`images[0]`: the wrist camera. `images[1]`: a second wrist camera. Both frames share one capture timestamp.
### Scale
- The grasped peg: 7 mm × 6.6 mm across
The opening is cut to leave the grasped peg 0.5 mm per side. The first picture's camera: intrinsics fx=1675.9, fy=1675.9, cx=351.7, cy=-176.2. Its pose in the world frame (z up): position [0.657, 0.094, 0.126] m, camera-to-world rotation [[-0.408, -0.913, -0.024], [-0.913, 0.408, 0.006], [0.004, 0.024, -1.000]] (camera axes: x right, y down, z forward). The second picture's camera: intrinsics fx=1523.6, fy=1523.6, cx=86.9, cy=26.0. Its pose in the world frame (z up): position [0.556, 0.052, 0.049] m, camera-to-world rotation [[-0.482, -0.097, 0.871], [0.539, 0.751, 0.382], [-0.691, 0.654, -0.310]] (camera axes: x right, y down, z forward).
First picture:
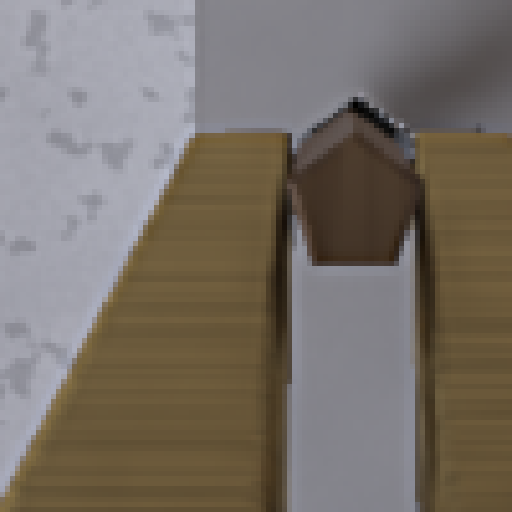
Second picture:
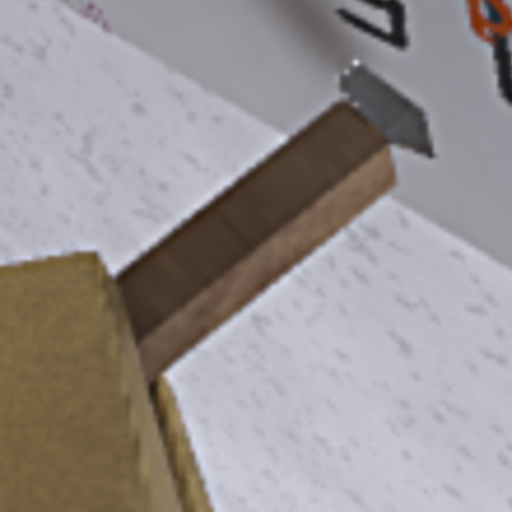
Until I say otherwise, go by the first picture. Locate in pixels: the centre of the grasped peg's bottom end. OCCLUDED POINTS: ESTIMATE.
(348, 161)

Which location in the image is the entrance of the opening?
(357, 157)

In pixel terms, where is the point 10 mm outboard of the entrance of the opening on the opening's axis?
(359, 191)

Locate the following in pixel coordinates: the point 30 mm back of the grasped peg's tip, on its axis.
(353, 199)

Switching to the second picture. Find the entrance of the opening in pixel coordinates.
(385, 110)

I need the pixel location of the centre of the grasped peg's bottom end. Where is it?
(366, 136)

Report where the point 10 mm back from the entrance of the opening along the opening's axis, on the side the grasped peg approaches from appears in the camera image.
(285, 217)

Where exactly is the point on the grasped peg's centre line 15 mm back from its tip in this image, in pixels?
(187, 277)

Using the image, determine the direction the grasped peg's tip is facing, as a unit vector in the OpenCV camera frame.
[0.79, -0.58, 0.21]

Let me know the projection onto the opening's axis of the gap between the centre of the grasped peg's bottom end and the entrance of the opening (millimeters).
1.9 mm

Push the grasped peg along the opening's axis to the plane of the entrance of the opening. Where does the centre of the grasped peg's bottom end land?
(385, 116)

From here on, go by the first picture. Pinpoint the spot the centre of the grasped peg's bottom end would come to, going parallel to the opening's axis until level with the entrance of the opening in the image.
(348, 155)

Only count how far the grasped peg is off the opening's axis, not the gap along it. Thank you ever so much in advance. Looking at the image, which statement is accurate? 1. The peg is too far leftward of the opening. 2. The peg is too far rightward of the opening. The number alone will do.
1

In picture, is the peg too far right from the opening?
No

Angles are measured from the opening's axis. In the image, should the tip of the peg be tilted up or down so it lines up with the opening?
up

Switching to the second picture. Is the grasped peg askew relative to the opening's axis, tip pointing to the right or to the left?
right

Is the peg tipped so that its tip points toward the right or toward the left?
Its tip points toward the right.
